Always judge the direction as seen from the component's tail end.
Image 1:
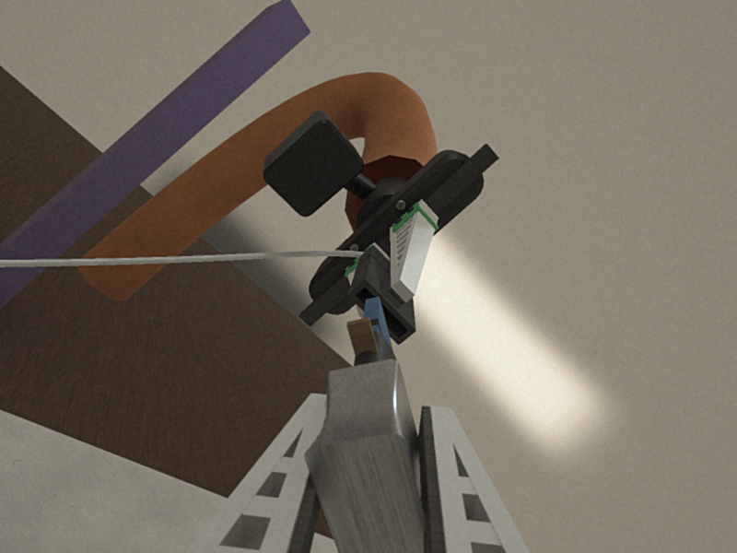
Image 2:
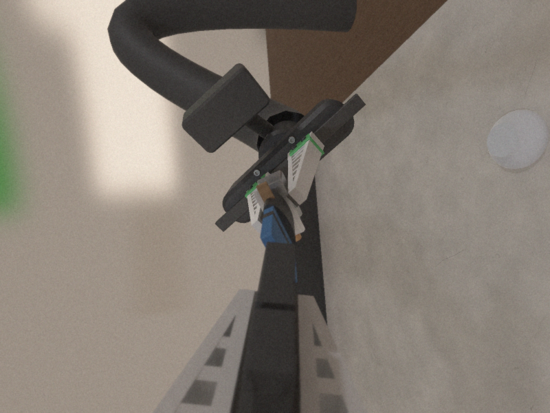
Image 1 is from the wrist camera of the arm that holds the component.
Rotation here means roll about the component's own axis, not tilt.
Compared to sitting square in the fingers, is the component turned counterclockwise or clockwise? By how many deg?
Counterclockwise, 17.8°
